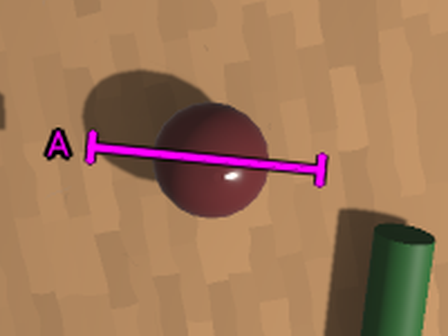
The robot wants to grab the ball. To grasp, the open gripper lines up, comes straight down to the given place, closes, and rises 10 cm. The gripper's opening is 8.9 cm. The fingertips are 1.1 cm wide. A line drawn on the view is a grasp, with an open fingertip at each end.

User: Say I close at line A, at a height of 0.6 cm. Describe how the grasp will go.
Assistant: It's held firmly, and lifts cleanly.
